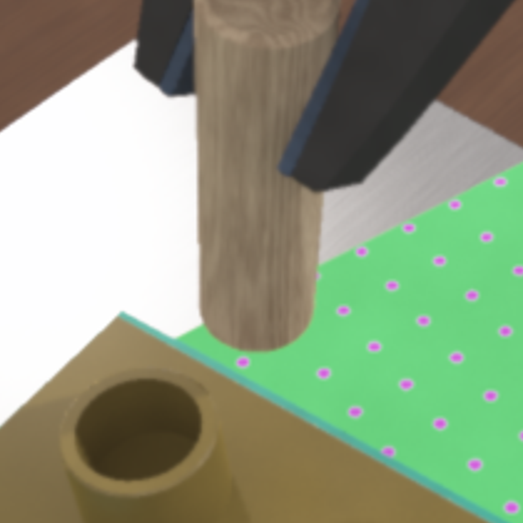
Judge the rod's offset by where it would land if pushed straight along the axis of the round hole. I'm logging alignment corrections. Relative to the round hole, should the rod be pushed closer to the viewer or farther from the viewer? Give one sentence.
It should be pushed closer to the viewer.

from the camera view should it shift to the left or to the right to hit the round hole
to the left

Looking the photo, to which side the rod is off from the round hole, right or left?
Right

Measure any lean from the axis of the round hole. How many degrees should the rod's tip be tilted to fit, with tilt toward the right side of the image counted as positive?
6°

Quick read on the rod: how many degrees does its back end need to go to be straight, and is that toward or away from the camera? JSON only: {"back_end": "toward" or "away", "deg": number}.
{"back_end": "away", "deg": 8}

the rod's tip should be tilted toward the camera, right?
yes
